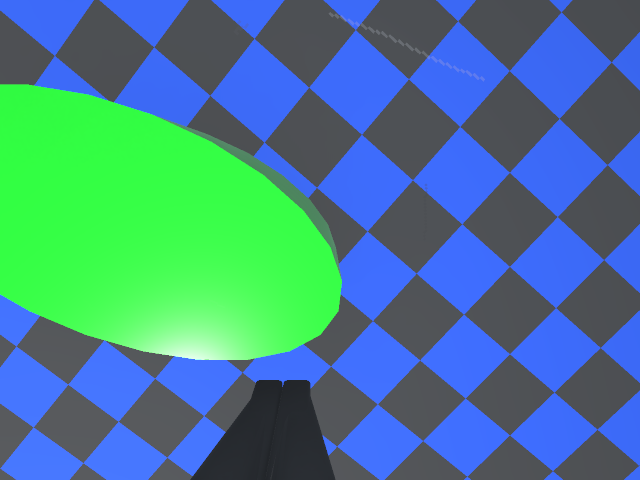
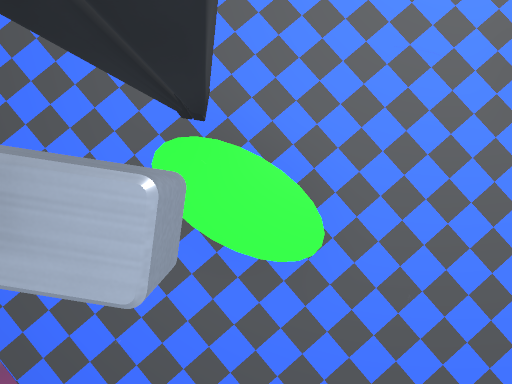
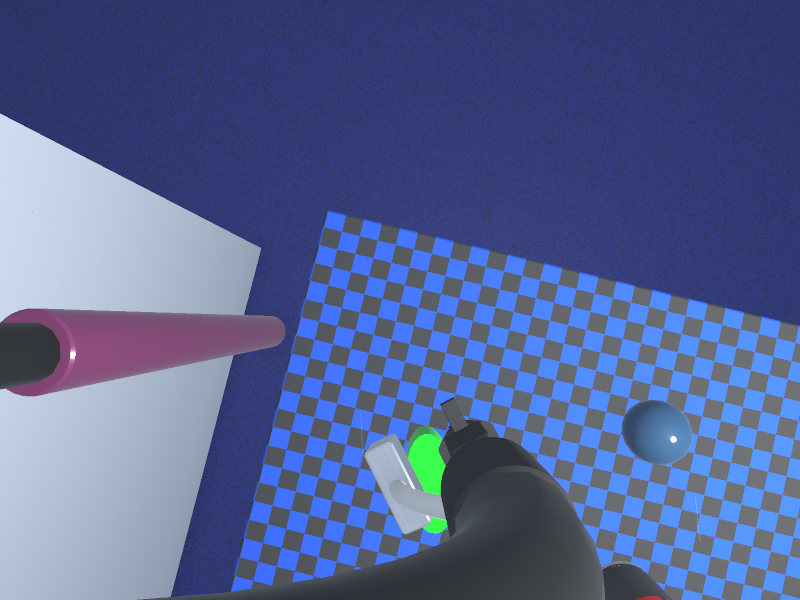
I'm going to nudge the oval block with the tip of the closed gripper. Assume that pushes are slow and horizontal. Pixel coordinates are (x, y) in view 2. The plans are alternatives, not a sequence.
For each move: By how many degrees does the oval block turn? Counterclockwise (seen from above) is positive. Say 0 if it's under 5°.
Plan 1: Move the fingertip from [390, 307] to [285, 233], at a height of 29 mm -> 0
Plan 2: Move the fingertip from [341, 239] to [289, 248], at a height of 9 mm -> -16
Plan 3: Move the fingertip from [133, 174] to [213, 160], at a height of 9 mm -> -26
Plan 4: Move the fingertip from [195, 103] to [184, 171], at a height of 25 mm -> 23
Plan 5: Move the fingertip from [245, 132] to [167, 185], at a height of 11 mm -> 43
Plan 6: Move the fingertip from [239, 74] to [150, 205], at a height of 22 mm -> 44
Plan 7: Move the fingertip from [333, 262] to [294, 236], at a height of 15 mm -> 0
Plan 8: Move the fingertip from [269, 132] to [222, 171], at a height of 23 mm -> 29
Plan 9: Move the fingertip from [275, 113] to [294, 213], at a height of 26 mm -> -28
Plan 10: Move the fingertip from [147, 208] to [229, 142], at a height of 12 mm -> -53
